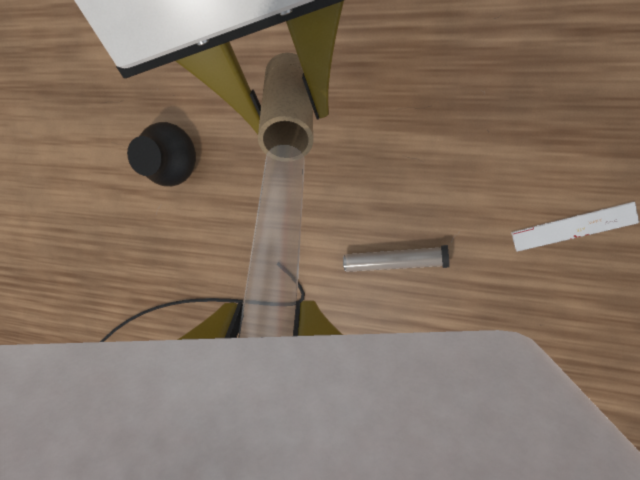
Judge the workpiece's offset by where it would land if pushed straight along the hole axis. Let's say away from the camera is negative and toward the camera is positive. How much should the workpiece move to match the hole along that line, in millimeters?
+2.6 mm
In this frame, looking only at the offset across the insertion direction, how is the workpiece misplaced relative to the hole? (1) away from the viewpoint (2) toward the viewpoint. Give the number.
1
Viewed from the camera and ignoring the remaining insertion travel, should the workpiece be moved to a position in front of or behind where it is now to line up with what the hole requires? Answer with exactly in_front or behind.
in_front
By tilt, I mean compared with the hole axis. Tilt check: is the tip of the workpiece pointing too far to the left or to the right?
right
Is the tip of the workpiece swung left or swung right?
It's swung right.
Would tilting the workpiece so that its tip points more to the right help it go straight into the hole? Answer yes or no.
no
